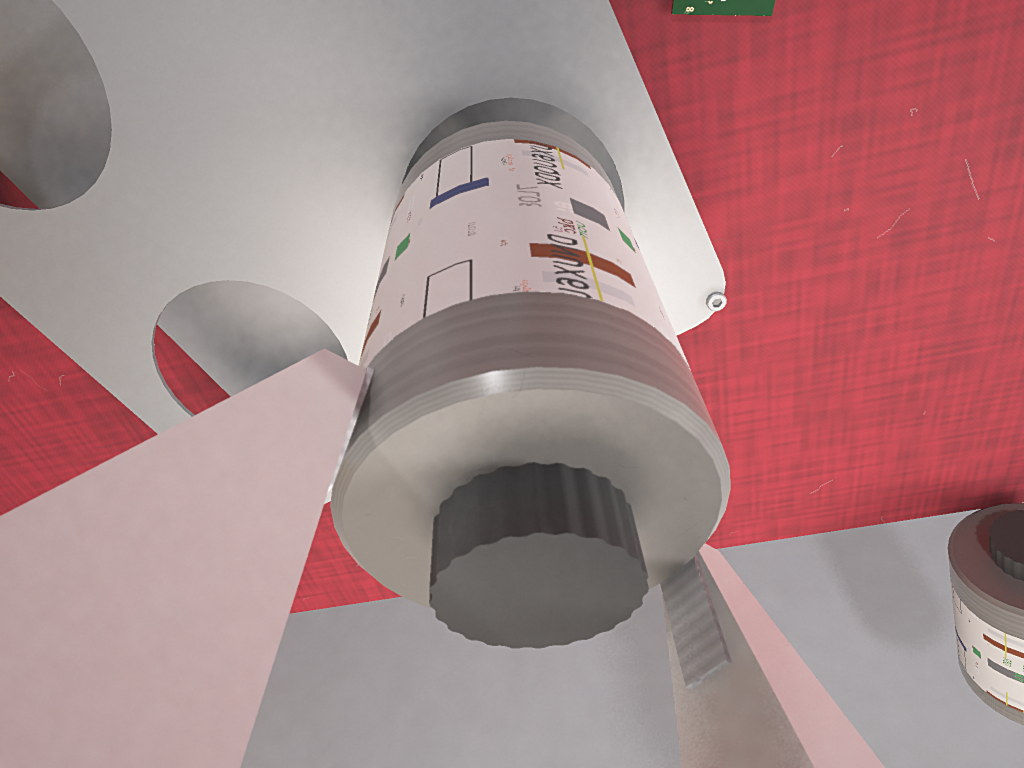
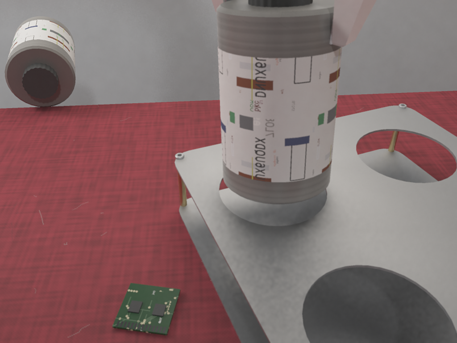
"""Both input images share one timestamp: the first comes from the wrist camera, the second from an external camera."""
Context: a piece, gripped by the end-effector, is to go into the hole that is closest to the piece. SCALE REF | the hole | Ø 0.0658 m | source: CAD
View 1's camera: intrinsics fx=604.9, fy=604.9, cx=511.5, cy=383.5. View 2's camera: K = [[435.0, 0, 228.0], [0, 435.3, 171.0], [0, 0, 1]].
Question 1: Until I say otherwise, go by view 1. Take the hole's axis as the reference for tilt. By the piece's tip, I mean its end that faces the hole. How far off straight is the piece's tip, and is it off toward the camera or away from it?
8°, toward the camera

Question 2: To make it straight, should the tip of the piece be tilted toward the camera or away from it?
The tip should be tilted 8° away from the camera.

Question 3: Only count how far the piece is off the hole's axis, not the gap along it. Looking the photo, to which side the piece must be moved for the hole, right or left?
Right

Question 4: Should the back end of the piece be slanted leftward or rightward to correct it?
It should be slanted leftward.

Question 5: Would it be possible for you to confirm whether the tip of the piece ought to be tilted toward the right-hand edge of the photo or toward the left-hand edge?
It ought to be tilted toward the right-hand edge.

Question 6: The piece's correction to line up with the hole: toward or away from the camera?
Toward
